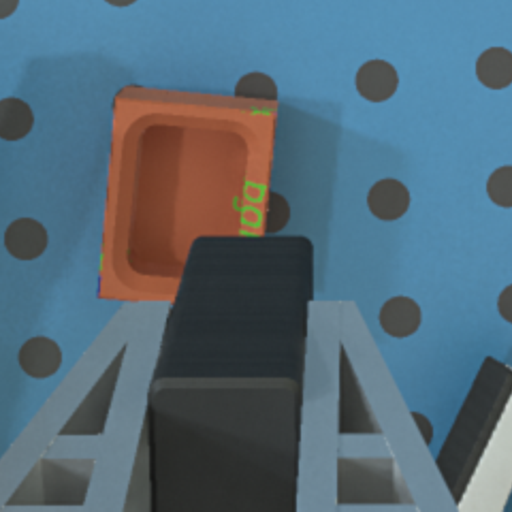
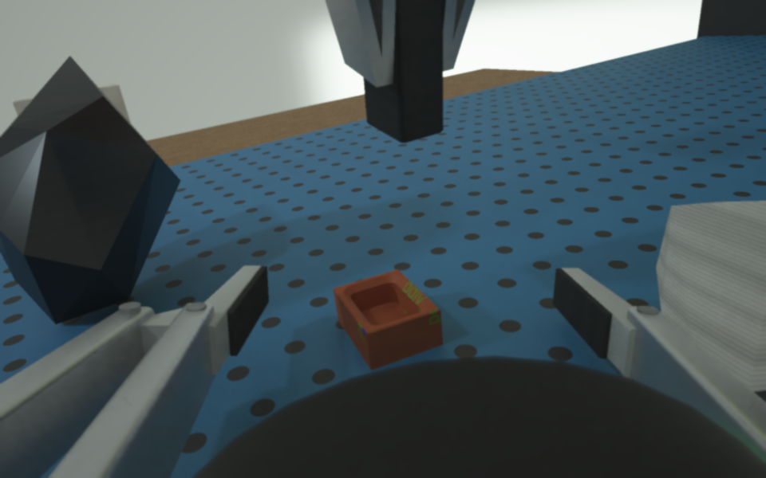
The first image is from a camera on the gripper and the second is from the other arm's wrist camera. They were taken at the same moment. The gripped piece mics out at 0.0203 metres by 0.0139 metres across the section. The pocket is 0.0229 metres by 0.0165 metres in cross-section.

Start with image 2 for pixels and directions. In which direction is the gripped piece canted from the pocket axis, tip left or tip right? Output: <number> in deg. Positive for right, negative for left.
-2

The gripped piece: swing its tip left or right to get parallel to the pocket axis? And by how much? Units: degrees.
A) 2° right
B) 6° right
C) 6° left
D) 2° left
A

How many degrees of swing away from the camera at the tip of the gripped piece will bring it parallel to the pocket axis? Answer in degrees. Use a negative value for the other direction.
-8

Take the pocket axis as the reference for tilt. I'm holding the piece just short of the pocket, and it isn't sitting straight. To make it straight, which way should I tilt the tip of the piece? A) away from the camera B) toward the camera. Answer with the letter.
B

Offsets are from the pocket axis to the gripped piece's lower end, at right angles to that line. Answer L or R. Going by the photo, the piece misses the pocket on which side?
R

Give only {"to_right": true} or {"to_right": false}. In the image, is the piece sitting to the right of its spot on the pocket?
{"to_right": true}

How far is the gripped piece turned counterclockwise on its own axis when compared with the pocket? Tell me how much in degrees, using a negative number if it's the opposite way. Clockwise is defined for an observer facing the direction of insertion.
6

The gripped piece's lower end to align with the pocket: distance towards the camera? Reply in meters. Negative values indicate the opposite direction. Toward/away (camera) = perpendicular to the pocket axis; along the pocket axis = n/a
0.004

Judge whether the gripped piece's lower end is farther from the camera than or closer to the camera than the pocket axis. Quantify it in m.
Farther, 0.004 m

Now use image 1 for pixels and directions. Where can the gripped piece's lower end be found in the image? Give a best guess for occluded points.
[253, 317]

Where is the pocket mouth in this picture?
[186, 206]

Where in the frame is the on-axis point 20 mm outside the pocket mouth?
[174, 238]

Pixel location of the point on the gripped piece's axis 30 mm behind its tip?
[231, 452]

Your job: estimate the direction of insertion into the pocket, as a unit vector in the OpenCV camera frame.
[-0.05, -0.07, 1.00]

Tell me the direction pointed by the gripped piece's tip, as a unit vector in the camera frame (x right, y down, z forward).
[-0.02, -0.21, 0.98]

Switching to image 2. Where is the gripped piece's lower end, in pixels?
[404, 127]

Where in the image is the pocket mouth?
[383, 297]

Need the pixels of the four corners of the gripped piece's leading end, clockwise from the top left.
[368, 123], [405, 114], [442, 132], [402, 143]

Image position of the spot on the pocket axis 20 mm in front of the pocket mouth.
[376, 240]

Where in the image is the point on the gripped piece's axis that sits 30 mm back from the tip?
[398, 11]

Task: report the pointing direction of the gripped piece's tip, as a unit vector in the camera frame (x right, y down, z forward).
[0.07, 0.84, 0.54]

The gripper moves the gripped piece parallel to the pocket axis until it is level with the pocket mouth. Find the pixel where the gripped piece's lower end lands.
[418, 287]

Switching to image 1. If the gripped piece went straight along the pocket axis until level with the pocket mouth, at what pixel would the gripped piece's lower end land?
[265, 217]

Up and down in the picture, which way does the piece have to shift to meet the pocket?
Up
